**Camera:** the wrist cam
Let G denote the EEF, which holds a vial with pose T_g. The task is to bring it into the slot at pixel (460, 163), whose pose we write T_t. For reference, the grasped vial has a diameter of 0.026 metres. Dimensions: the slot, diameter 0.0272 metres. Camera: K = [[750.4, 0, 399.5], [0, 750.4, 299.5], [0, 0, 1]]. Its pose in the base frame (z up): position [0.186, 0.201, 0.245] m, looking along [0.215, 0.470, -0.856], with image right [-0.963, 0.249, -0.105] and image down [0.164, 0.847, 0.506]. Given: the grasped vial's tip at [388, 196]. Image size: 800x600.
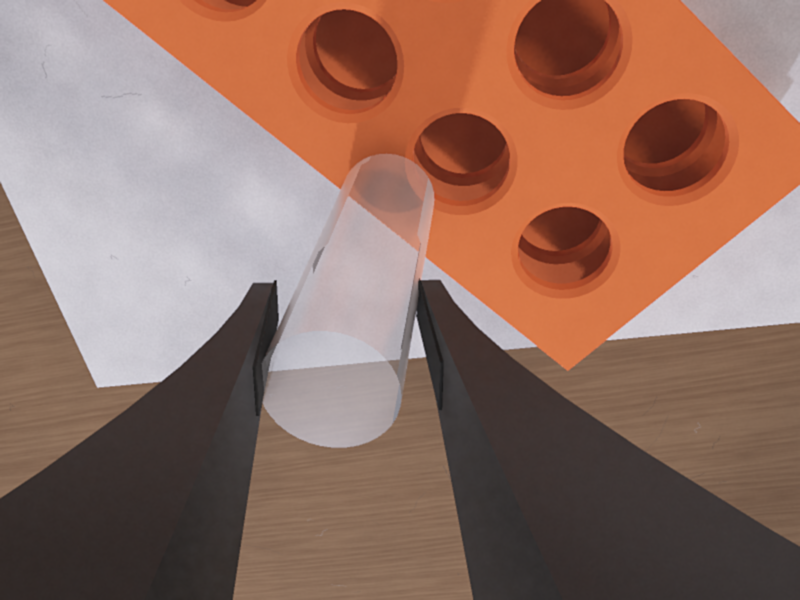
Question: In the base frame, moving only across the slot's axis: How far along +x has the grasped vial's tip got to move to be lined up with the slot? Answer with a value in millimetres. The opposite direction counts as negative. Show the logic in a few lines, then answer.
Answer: Move right ≈ 17.8 mm, along [-0.91, 0.42, 0.00]
Move to the far side ≈ -12.6 mm, along [0.42, 0.91, 0.00]
x: 17.8 × -0.91 + -12.6 × 0.42 = -21.5 mm
So: -21.5
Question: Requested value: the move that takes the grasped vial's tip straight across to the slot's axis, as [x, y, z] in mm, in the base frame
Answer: [-21.5, -4.0, 0.0]
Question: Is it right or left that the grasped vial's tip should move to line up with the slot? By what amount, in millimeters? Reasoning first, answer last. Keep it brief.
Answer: Leading end at [388, 196], slot at [460, 163]
Gap along the axis ≈ 3.6 mm
Pushed straight in, it lands at [389, 192]
Its miss has a component of 63.6 px left
Scale that way ≈ 3.56 px/mm
Offset = 63.6 / 3.56 = 17.9 mm
So: 17.9 mm right
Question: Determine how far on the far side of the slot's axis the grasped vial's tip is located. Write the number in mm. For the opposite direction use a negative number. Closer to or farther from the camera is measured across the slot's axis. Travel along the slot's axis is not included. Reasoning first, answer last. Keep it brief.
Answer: Leading end at [388, 196], slot at [460, 163]
Gap along the axis ≈ 3.6 mm
Pushed straight in, it lands at [389, 192]
Its miss has a component of 42.4 px to the far side
Scale that way ≈ 3.36 px/mm
Offset = 42.4 / 3.36 = 12.6 mm
So: 12.6
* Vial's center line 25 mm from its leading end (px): [376, 235]
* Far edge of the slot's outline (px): [450, 207]
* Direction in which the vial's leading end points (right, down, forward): [0.10, -0.51, 0.86]
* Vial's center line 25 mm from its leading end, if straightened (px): [376, 235]
